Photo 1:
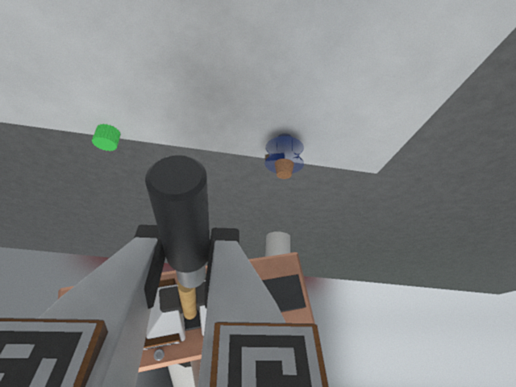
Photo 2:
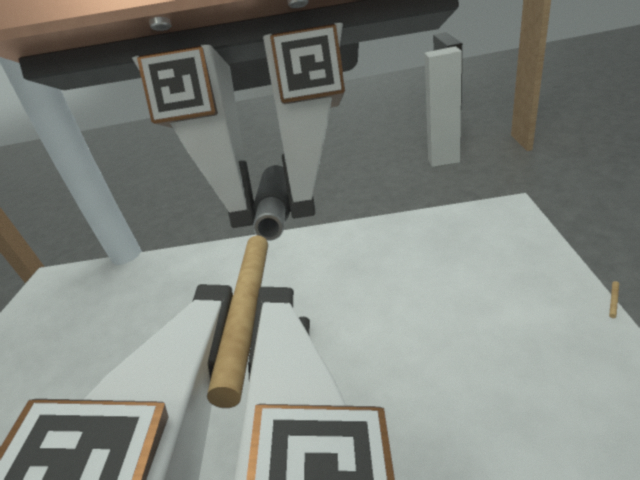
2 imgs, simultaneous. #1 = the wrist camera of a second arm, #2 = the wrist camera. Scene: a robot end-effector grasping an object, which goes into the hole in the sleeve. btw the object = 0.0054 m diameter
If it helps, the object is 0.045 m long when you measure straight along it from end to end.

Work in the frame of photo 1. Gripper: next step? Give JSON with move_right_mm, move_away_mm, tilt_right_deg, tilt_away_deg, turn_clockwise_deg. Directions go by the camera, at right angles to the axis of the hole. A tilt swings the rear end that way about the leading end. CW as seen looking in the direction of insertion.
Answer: {"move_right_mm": 2.0, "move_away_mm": -1.3, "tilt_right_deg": 1, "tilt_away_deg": -7, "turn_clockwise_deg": 0}
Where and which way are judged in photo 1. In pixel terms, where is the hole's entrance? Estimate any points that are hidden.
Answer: (191, 274)
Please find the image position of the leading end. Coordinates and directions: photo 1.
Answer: (186, 283)
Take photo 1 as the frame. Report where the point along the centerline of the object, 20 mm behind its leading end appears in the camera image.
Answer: (188, 298)
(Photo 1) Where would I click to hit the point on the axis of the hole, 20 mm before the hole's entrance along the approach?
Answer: (195, 299)
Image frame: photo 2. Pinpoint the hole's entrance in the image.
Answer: (268, 227)
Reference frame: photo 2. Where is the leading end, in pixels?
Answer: (257, 244)
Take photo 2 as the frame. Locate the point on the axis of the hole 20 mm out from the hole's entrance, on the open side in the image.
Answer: (262, 262)
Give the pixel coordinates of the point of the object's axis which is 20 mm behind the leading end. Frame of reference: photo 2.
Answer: (246, 296)
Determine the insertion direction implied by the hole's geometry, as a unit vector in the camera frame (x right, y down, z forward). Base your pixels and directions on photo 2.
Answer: [-0.05, -0.41, 0.91]
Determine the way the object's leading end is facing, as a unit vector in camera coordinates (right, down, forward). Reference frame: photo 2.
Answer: [-0.01, -0.53, 0.85]
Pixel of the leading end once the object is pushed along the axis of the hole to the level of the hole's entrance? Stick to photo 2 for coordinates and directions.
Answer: (260, 231)
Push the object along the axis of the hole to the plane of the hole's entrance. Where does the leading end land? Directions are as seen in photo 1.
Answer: (184, 272)
